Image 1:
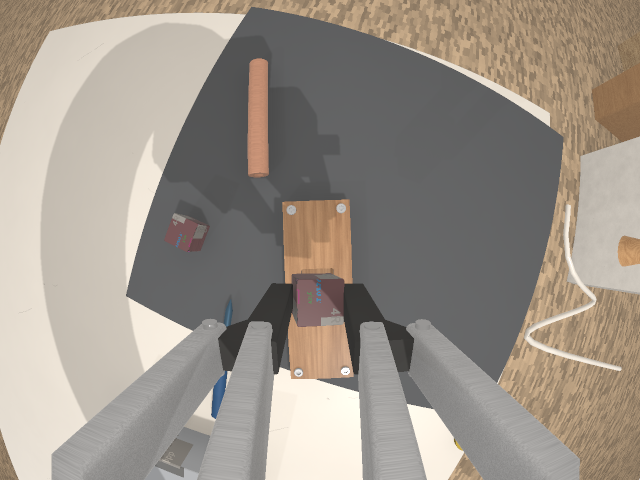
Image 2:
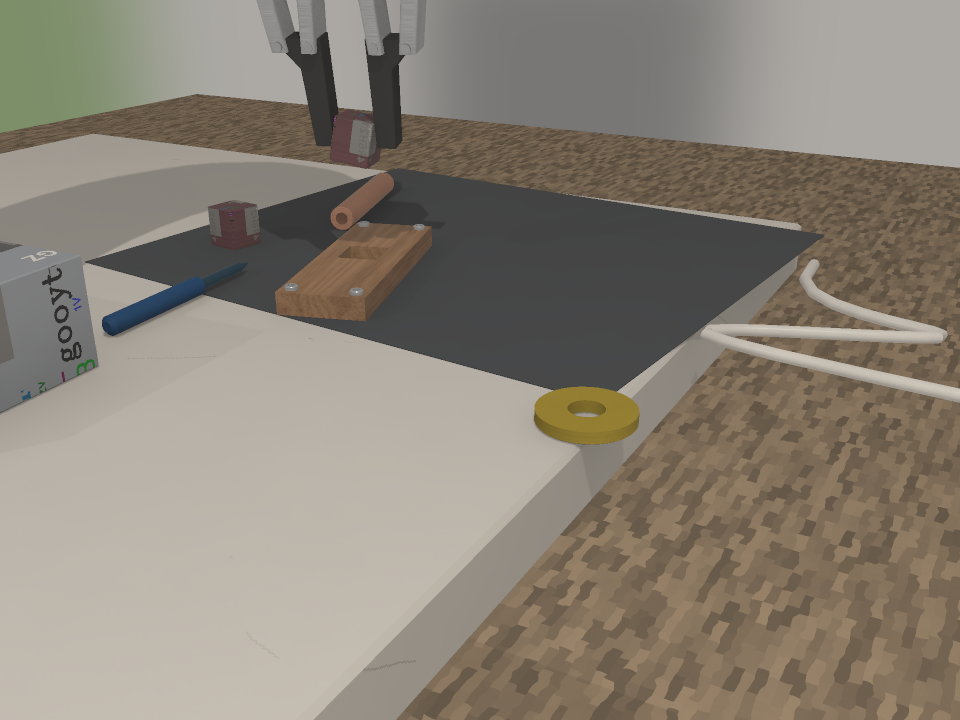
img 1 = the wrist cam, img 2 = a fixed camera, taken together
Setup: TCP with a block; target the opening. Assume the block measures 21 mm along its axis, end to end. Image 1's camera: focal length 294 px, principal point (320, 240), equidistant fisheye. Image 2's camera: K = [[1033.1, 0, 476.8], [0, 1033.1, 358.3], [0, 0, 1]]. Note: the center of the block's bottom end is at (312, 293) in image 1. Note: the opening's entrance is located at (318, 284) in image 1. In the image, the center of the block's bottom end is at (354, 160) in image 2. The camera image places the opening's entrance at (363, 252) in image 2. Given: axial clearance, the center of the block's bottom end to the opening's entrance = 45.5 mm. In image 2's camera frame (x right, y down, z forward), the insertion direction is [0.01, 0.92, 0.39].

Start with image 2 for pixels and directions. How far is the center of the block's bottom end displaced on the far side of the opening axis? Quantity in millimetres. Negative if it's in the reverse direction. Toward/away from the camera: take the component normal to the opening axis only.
3
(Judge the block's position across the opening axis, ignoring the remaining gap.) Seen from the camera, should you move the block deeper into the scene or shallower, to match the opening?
Shallower
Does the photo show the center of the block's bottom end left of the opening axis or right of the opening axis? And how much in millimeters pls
Left, 2 mm
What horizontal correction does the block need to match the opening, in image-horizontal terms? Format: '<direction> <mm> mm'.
right 2 mm
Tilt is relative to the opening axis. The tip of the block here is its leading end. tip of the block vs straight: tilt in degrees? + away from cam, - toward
+4°
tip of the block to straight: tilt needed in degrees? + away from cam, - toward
-4°
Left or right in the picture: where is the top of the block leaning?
Right
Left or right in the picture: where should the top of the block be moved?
Left
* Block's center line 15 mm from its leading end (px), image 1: (317, 300)
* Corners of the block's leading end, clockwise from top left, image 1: (291, 273), (332, 273), (331, 312), (291, 314)
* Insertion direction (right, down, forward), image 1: [-0.01, 0.01, 1.00]
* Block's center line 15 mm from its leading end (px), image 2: (358, 129)
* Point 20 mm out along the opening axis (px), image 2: (361, 213)
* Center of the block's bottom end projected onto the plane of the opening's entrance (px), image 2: (359, 250)
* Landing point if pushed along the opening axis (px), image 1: (313, 281)
